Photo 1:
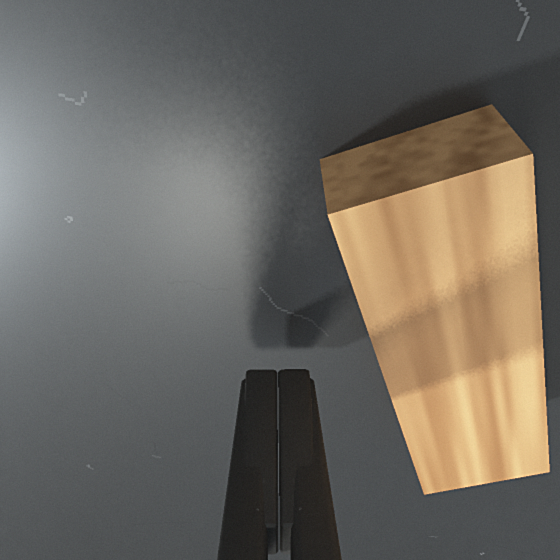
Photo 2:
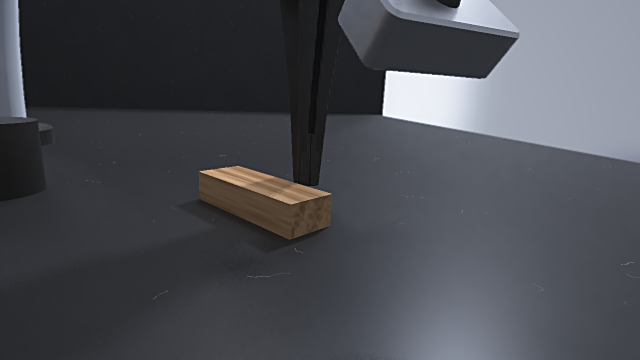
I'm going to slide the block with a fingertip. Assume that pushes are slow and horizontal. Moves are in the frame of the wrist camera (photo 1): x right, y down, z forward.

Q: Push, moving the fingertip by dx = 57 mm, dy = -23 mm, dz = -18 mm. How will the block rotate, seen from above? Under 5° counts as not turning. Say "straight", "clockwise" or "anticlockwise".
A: clockwise

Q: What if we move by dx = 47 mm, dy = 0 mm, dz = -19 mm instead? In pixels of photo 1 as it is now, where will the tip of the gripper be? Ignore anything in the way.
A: (512, 402)
